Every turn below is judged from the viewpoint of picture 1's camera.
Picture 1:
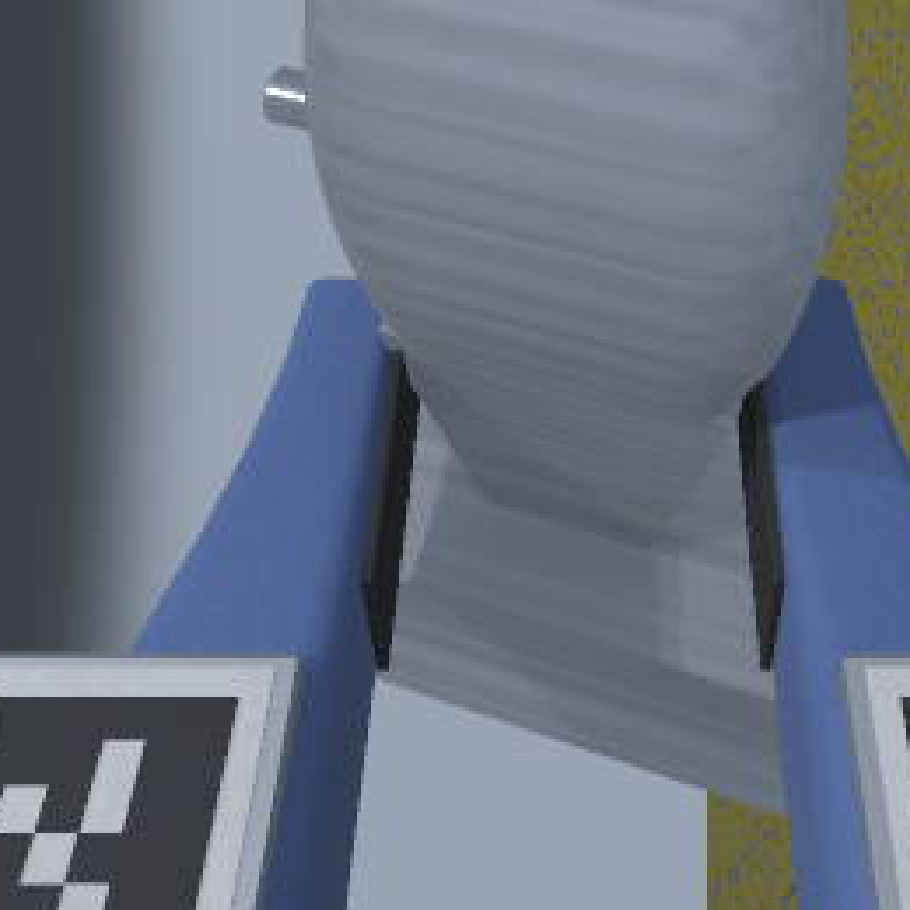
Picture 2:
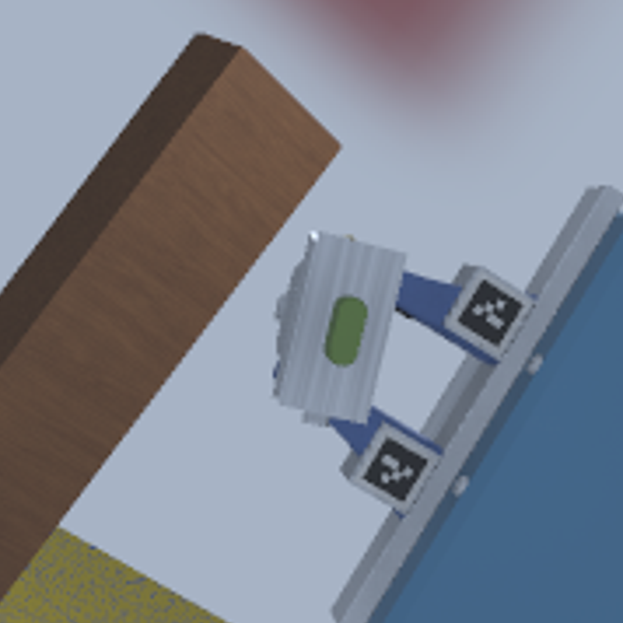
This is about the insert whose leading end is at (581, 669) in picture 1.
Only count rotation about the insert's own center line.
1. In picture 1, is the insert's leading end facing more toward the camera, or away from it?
Away
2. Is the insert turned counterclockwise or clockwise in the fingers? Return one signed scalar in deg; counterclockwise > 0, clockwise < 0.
-17.7
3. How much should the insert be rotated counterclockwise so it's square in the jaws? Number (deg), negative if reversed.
17.7
